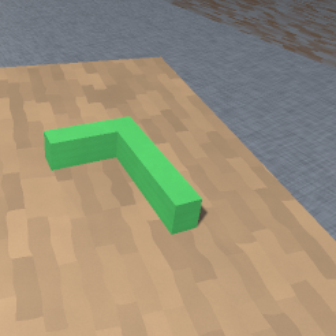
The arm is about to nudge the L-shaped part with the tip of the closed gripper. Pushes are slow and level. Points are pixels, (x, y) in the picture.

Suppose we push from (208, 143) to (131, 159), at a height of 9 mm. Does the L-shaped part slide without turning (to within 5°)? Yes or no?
Yes
